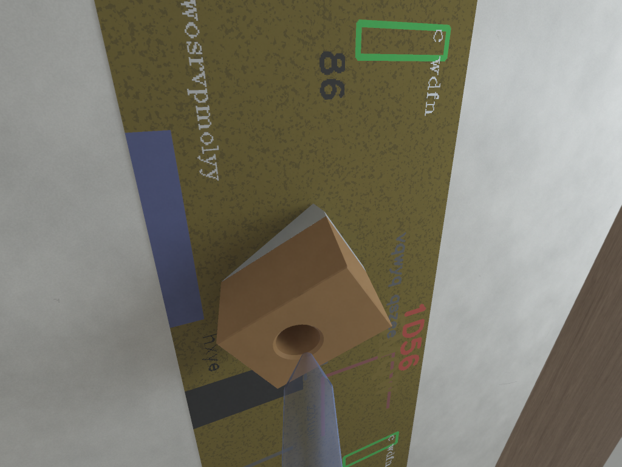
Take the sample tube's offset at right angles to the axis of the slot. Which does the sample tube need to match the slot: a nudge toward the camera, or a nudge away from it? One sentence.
It needs a nudge away from the camera.

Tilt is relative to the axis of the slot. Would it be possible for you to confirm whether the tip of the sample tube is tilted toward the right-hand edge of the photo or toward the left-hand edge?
It is tilted toward the right-hand edge.

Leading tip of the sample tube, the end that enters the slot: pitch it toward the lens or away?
Toward the lens

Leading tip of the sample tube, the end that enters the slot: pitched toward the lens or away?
Away

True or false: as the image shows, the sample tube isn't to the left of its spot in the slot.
True

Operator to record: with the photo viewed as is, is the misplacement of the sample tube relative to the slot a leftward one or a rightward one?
Rightward

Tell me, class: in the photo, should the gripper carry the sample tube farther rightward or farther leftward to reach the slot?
It should carry it farther leftward.
